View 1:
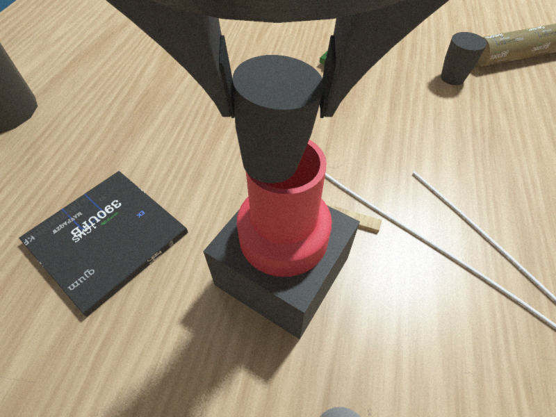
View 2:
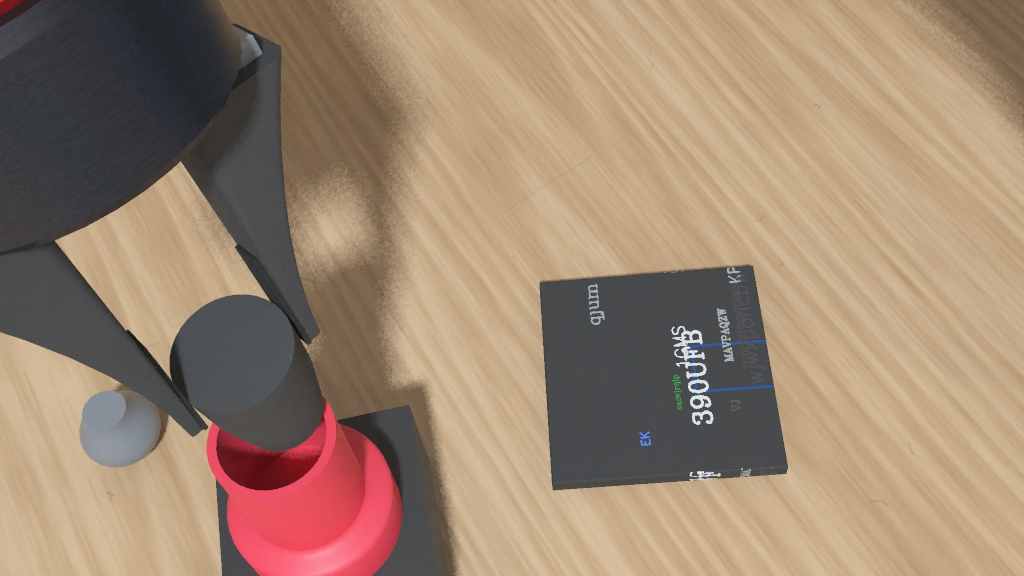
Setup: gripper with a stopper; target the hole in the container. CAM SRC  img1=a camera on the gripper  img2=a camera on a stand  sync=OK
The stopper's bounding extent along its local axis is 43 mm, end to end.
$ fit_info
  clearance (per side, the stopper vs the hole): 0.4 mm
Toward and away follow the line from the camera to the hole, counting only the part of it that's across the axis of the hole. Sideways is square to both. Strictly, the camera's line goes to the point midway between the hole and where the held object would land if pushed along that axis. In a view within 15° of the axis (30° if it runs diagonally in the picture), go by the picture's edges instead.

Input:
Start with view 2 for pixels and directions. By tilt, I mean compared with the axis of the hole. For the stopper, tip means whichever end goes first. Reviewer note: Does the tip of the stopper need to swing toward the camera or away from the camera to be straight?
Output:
The tip needs to swing 2.4° toward the camera.

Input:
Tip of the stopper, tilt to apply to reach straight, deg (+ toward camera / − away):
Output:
2.4°

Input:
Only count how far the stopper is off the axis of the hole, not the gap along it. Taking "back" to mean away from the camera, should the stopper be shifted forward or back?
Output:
forward

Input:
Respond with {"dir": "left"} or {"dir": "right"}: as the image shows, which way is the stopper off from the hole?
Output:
{"dir": "right"}

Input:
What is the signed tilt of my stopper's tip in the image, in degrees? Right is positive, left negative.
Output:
4.8°

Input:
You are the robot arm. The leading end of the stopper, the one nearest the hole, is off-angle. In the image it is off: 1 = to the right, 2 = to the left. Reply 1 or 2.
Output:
1
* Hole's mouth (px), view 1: [285, 161]
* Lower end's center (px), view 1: [270, 162]
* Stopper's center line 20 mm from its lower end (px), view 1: [273, 128]
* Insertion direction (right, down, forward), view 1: [0.00, 0.58, 0.82]
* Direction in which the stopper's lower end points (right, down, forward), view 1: [-0.09, 0.60, 0.80]
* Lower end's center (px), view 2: [281, 410]
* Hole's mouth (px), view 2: [271, 437]
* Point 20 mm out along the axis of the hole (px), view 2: [252, 408]
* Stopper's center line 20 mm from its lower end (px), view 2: [259, 385]
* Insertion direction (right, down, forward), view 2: [0.08, 0.52, 0.85]
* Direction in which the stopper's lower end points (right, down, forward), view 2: [0.13, 0.44, 0.89]
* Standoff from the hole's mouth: 3.0 mm
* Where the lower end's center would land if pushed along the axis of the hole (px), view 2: [284, 414]
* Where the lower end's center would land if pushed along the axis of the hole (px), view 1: [270, 166]

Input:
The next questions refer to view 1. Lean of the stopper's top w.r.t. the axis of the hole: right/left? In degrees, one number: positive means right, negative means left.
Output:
5.2

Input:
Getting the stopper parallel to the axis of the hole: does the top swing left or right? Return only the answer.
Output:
Left
